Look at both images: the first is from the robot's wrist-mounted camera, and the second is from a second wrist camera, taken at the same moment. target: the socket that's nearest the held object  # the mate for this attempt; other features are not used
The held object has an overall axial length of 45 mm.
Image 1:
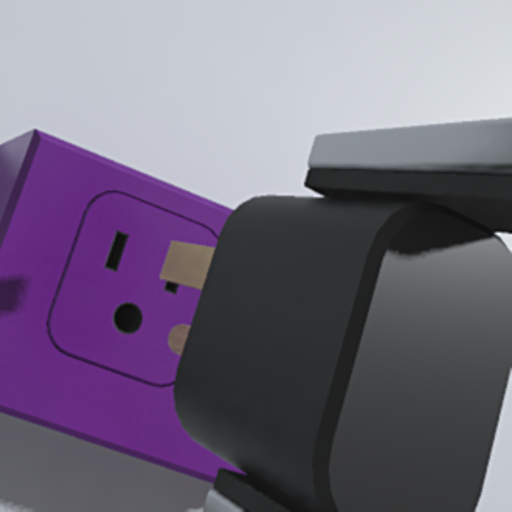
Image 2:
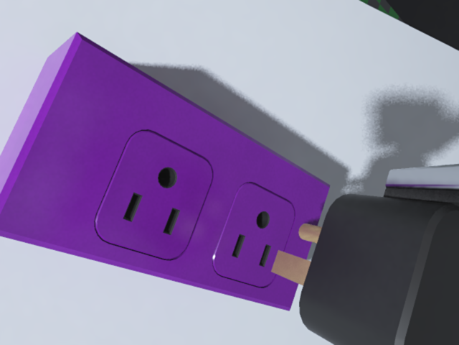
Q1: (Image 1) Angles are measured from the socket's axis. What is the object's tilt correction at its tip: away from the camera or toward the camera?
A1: The tip needs 7.1° away from the camera.
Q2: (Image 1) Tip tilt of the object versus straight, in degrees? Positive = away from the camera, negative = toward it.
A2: -7.1°
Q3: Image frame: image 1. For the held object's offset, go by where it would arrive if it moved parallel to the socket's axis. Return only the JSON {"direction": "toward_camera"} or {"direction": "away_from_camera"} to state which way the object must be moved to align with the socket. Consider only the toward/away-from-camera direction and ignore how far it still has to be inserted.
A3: {"direction": "toward_camera"}
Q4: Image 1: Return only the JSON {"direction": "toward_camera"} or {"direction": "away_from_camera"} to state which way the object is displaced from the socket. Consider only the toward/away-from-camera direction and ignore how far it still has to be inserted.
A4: {"direction": "away_from_camera"}
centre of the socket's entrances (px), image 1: (137, 288)
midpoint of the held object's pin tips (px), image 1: (190, 303)
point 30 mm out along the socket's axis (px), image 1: (213, 311)
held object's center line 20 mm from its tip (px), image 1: (271, 328)
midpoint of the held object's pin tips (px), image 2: (297, 250)
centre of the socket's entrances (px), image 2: (257, 236)
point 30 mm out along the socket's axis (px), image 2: (327, 259)
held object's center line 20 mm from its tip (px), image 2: (349, 267)
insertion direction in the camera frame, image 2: [-0.58, -0.08, 0.81]
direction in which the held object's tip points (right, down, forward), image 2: [-0.49, -0.03, 0.87]
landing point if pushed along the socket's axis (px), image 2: (254, 235)
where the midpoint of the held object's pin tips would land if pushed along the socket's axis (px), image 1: (143, 289)
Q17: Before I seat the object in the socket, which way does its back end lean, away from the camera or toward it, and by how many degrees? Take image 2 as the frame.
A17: Toward the camera, by 7.1 degrees.
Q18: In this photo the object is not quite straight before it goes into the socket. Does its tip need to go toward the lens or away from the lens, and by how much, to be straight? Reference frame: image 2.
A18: Toward the lens, 7.1°
